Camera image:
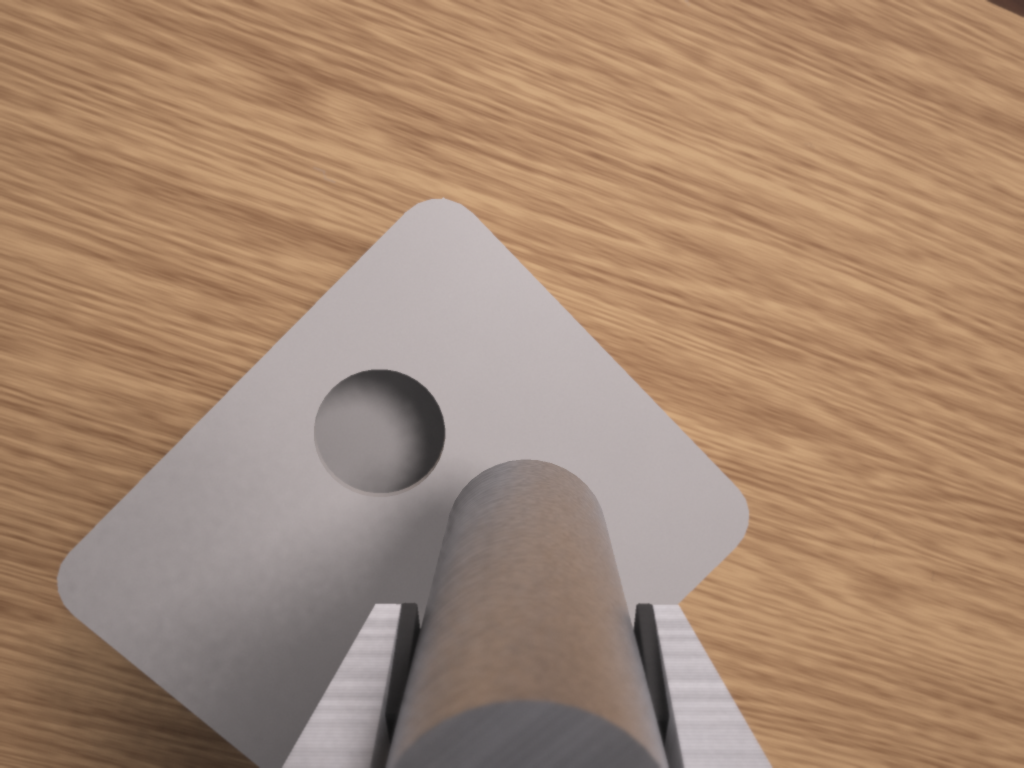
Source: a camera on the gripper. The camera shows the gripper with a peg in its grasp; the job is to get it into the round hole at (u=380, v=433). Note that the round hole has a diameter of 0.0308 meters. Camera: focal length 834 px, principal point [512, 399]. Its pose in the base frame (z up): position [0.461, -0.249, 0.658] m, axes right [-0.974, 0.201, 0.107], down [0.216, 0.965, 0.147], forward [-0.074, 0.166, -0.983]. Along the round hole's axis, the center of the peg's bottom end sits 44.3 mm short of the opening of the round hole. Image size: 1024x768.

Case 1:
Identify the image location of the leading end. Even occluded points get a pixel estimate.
[526, 536]
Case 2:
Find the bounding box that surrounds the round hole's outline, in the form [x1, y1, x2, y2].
[314, 369, 444, 496]
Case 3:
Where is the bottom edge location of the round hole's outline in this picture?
[381, 497]
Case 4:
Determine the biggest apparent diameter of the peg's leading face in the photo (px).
160 px
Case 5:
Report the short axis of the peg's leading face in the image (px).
149 px
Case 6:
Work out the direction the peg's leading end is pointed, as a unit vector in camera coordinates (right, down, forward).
[0.02, -0.22, 0.97]
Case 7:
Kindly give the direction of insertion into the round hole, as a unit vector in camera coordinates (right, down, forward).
[-0.11, -0.15, 0.98]
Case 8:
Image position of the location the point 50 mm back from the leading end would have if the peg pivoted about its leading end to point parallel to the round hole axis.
[573, 653]
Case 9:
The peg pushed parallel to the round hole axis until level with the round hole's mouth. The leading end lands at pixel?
[503, 479]
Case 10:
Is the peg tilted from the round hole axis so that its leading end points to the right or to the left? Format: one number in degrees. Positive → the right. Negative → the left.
7
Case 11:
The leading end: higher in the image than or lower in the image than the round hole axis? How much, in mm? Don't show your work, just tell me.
Lower, 11.9 mm
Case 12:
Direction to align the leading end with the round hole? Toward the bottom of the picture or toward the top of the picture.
Up
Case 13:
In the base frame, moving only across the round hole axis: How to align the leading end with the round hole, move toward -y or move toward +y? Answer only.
-y
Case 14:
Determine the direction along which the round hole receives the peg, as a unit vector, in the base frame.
[0.00, 0.00, -1.00]
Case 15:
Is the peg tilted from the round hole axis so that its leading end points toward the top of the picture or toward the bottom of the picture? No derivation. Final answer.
Up
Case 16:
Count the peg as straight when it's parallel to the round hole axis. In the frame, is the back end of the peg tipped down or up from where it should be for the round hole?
down
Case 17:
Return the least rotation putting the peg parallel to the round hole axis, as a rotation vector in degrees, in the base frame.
[3, -8, 0]
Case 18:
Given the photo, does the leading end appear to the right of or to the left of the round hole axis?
Right
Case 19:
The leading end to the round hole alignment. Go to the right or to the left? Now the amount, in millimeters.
Left, 29.3 mm
